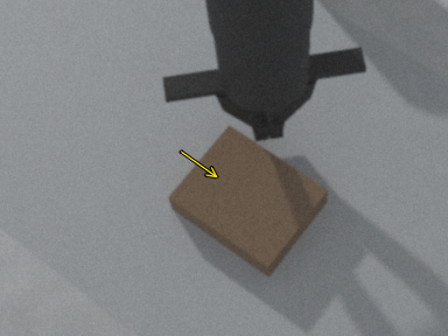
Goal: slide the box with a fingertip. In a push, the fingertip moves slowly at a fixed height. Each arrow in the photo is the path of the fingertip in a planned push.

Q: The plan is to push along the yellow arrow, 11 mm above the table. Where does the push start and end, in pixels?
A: From [181, 151] to [216, 176]

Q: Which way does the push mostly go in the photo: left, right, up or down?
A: right

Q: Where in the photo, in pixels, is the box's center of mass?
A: [248, 199]

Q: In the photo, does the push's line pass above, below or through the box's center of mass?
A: Through it

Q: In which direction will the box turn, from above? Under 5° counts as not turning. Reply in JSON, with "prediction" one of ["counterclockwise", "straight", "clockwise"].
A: {"prediction": "straight"}
